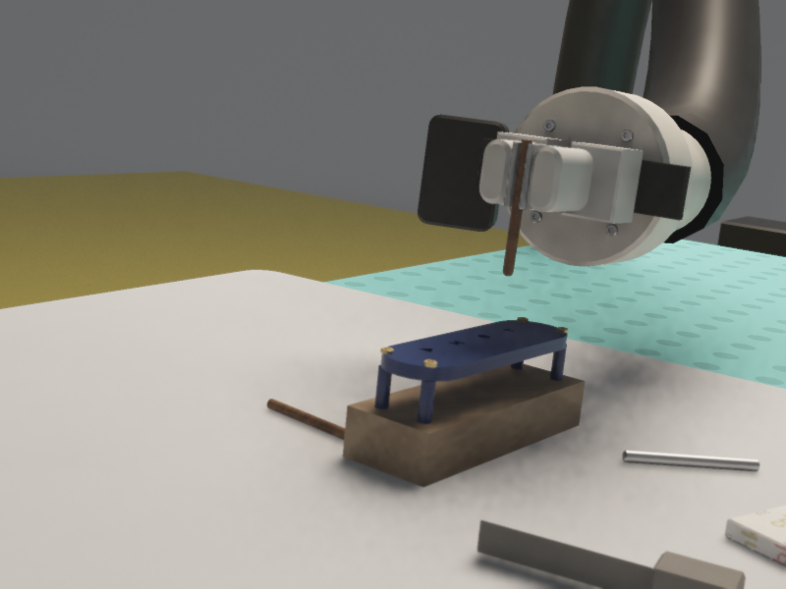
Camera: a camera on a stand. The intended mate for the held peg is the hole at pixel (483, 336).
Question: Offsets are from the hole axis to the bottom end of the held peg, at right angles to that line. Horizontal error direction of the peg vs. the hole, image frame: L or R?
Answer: R
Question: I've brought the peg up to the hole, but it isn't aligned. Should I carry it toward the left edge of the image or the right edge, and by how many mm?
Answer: The left edge, 6.1 mm
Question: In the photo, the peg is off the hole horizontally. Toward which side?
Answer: The right side
